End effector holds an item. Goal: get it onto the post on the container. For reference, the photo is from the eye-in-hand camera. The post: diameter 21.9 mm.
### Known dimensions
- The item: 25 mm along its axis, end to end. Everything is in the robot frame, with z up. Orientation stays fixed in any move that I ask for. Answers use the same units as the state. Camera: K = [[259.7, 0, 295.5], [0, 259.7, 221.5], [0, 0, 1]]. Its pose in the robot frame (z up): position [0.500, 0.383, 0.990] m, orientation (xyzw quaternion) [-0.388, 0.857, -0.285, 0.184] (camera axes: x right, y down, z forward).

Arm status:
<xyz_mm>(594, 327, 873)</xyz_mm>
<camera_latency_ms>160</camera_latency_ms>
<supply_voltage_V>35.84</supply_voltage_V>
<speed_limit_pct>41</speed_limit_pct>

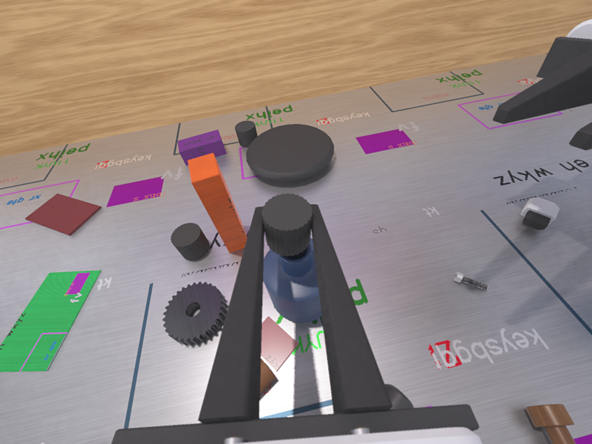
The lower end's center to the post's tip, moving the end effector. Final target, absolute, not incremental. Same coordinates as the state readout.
(591, 326, 862)

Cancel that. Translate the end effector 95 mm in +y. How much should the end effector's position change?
(0, 95, 0)
